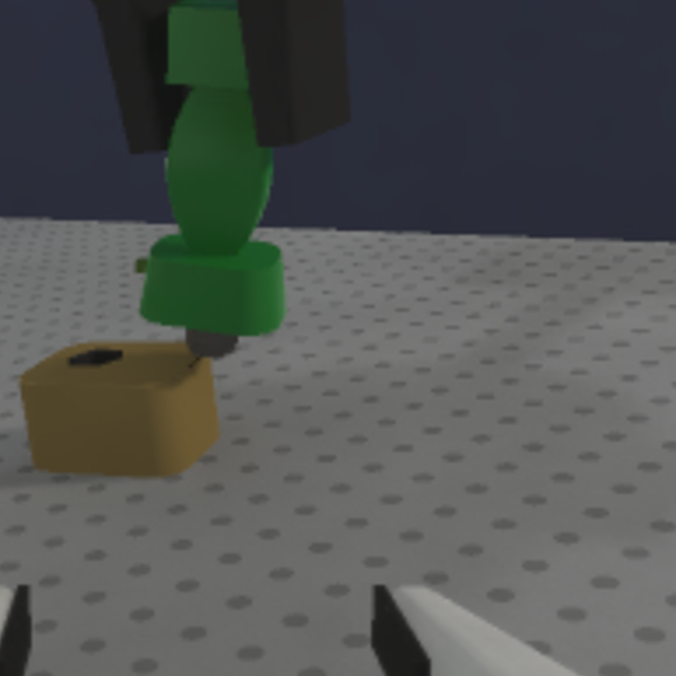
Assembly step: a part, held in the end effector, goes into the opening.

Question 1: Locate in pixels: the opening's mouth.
[95, 357]
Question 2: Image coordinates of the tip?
[210, 348]
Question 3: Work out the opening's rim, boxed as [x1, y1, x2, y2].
[70, 349, 121, 365]
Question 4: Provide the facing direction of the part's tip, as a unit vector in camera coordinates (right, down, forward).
[-0.01, 0.91, 0.41]
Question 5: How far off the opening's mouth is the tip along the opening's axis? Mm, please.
2.3 mm
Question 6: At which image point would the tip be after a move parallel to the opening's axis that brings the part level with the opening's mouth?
[212, 360]
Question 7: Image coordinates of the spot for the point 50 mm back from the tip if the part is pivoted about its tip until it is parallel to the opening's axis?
[177, 70]
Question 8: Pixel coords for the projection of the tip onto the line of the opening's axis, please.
[93, 346]
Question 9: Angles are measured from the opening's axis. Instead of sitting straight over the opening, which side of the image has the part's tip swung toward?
Left
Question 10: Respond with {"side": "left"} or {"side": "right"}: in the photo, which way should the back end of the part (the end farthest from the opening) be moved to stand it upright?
{"side": "left"}
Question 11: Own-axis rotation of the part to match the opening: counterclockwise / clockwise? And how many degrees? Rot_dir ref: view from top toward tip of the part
Hard to tell from this view: probably between 27° clockwise and 5° counterclockwise. I'd look again from closer, or from another side.
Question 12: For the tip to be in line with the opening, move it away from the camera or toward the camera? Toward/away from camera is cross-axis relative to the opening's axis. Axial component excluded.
Away
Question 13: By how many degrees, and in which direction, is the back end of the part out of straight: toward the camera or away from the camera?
8°, toward the camera
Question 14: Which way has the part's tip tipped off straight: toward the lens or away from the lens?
Away from the lens, by 8°.
